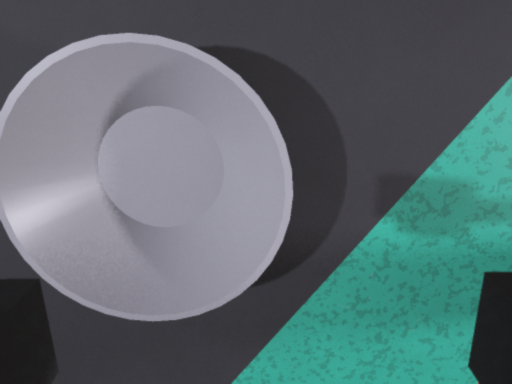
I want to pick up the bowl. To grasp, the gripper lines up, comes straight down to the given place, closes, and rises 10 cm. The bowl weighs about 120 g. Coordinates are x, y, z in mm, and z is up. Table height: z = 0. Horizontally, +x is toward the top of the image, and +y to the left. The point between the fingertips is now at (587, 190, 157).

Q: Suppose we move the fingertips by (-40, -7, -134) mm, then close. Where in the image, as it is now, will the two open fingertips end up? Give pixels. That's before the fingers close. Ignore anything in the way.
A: (190, 232) and (352, 230)

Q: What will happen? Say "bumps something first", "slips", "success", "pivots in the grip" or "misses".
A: pivots in the grip

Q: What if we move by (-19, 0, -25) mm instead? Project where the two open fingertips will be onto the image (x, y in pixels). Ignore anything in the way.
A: (104, 325) and (417, 321)
